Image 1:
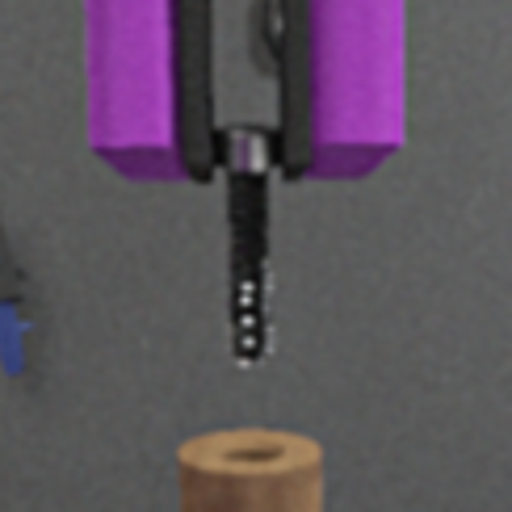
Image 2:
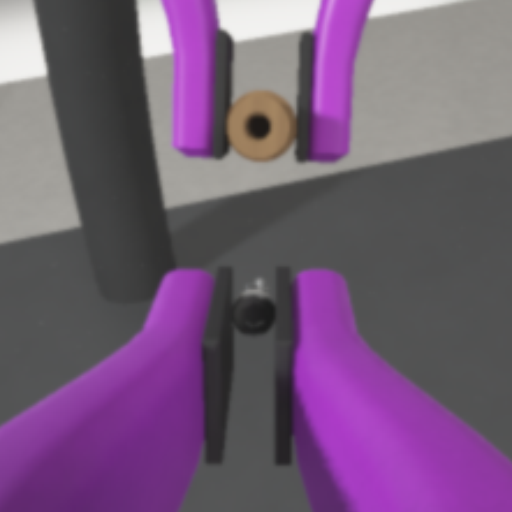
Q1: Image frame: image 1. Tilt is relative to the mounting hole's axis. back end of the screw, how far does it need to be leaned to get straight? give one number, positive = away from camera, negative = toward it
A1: +4°
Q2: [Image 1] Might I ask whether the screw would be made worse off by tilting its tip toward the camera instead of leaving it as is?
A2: No
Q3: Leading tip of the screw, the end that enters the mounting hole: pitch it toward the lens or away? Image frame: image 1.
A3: Toward the lens
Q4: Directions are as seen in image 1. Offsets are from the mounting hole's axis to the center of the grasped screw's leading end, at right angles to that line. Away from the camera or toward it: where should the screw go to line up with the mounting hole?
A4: Toward it
